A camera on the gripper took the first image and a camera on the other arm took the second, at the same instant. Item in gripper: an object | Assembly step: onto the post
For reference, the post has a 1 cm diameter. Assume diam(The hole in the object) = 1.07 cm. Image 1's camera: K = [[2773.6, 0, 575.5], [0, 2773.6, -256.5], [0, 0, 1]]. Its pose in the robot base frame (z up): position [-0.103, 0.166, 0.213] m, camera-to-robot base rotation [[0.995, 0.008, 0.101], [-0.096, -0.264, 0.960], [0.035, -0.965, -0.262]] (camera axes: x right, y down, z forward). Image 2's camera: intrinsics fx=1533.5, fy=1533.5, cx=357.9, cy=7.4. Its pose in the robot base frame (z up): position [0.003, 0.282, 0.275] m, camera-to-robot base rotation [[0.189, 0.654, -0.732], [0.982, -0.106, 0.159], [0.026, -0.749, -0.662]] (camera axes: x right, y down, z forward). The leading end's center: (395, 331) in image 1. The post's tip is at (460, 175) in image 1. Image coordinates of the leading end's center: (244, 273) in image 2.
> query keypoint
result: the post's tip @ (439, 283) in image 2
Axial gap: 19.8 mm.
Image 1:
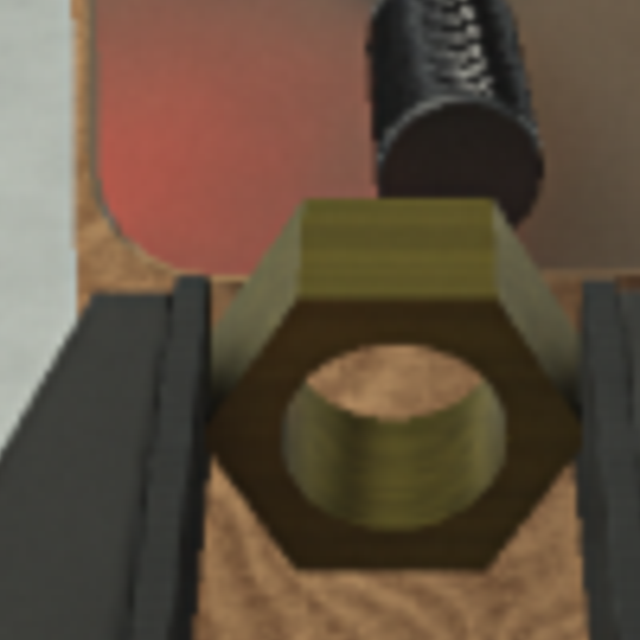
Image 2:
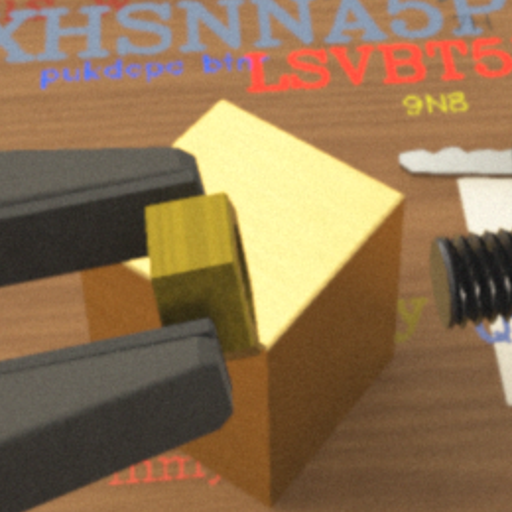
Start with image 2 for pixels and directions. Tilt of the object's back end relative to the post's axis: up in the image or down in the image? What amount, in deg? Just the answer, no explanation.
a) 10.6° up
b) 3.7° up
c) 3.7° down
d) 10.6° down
c
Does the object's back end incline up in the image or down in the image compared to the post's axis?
down
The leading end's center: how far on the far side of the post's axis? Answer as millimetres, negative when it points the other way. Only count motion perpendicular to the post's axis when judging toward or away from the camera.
+2.4
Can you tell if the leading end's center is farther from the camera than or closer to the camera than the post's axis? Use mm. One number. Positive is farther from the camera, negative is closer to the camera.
+2.4
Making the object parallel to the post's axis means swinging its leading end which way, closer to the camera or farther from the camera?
farther
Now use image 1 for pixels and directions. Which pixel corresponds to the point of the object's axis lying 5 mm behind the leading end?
(394, 393)
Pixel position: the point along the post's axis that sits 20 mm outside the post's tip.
(482, 339)
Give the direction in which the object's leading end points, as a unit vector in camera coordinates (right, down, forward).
[-0.06, -0.40, 0.91]
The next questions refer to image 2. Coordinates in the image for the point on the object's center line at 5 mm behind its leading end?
(197, 283)
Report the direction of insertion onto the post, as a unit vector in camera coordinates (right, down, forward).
[0.98, -0.11, 0.16]
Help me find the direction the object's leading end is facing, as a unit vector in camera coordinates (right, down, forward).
[0.98, -0.19, 0.04]
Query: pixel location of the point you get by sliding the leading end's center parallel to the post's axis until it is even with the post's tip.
(430, 248)
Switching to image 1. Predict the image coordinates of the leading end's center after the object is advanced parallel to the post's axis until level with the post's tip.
(383, 169)
